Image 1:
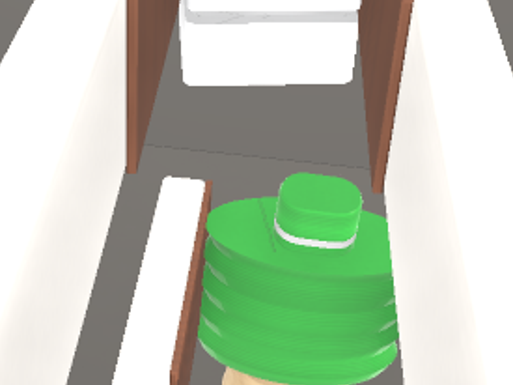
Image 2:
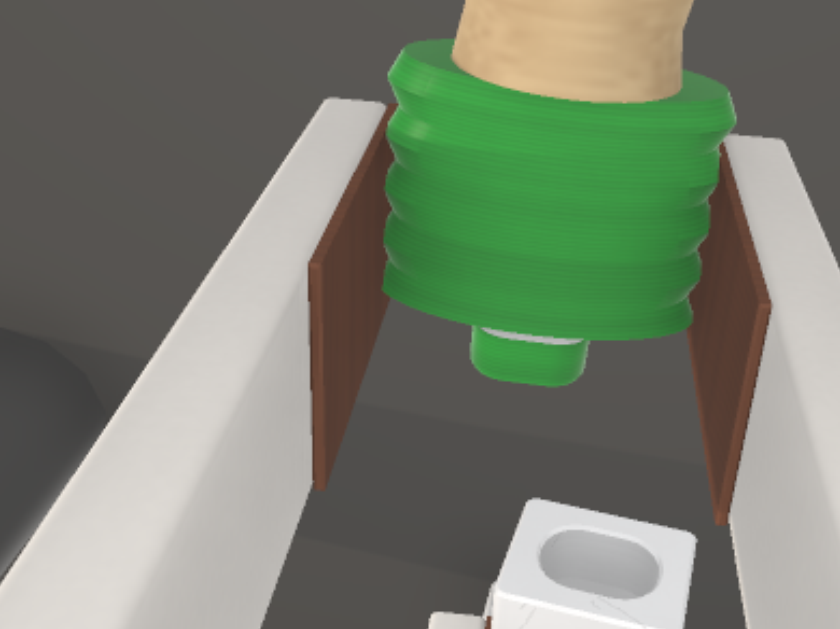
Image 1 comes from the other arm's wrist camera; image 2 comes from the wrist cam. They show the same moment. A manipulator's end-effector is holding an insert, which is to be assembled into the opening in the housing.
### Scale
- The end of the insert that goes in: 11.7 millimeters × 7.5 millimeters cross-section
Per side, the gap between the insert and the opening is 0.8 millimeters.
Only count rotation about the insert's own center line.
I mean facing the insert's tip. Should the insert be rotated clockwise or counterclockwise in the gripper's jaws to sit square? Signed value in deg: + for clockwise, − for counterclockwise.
0
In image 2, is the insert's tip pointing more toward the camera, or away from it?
away
